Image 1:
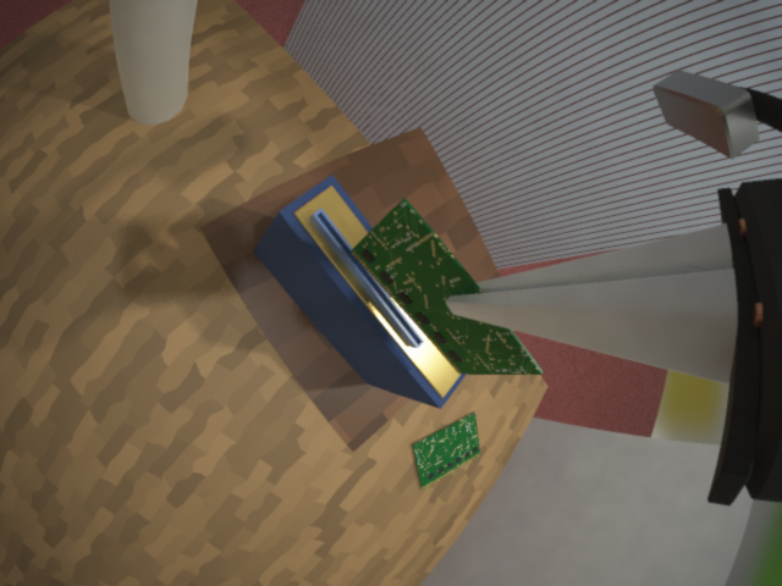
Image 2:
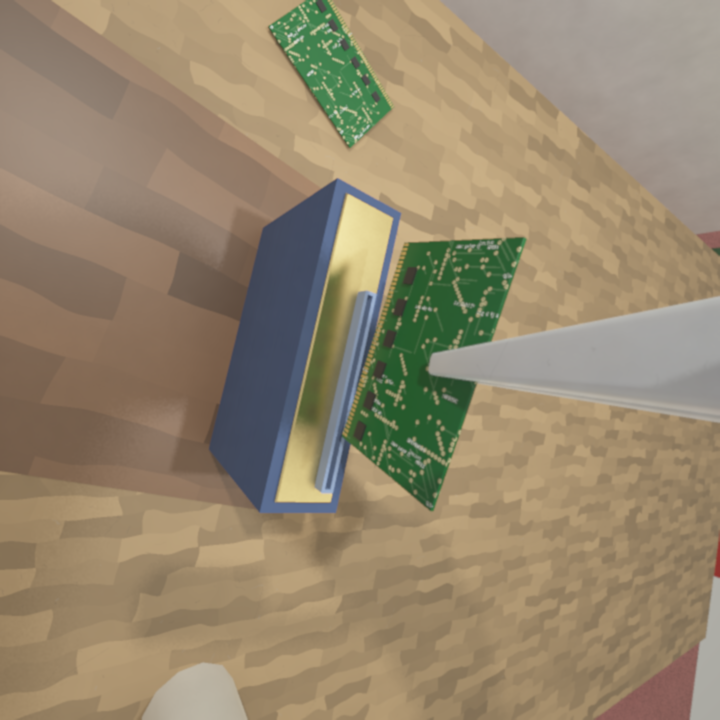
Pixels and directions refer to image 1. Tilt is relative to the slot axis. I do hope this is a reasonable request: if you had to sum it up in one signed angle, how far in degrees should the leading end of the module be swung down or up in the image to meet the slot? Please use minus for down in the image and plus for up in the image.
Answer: +7°
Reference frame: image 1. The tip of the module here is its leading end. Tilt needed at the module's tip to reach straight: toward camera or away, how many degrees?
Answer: Toward, 6°
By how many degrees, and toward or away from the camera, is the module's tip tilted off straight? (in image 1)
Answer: 6 degrees, away from the camera.
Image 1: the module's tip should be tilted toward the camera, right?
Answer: yes
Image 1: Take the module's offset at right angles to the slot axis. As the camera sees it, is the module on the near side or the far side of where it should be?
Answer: the far side
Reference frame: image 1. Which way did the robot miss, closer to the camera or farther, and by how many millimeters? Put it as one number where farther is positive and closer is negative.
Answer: +14 mm
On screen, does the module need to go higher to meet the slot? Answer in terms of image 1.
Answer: Yes
